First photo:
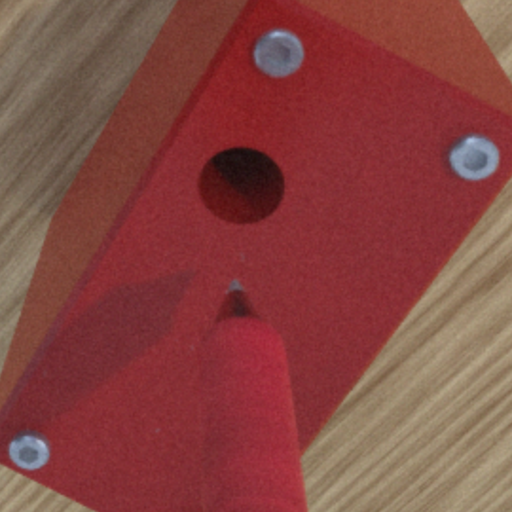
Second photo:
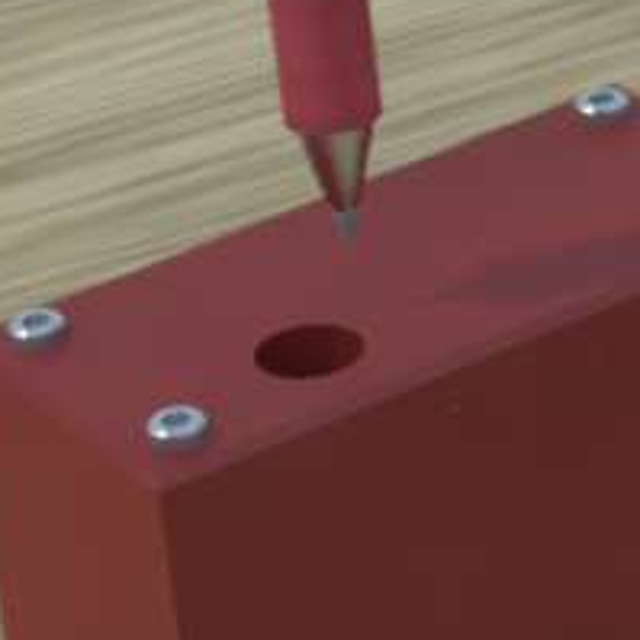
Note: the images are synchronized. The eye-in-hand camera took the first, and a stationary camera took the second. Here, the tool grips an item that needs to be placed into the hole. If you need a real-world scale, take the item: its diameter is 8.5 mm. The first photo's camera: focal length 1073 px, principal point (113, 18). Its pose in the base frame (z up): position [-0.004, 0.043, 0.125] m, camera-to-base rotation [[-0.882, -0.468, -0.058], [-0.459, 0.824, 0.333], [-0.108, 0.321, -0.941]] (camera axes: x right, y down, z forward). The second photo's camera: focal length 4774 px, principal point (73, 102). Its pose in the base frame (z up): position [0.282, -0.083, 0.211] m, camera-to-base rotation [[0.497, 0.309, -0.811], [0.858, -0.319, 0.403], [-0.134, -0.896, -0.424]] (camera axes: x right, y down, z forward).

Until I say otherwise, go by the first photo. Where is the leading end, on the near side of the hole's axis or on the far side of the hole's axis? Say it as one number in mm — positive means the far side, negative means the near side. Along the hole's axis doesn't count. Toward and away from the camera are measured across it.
8

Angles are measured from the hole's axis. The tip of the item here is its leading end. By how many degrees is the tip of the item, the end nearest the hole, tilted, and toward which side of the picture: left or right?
3.2° to the left

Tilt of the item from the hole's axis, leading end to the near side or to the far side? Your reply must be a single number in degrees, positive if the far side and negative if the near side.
-5.0
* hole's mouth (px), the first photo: (241, 186)
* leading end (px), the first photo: (235, 283)
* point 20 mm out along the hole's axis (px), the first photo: (242, 286)
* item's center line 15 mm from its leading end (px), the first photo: (243, 382)
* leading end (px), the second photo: (348, 235)
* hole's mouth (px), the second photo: (309, 351)
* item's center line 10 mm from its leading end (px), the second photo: (334, 126)
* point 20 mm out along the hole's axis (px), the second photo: (282, 142)
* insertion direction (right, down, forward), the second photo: [0.13, 0.90, 0.42]
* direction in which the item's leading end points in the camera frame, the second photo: [0.14, 0.93, 0.33]
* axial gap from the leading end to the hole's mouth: 7 mm
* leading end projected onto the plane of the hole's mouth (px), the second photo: (357, 310)
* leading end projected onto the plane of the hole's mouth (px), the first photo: (235, 247)
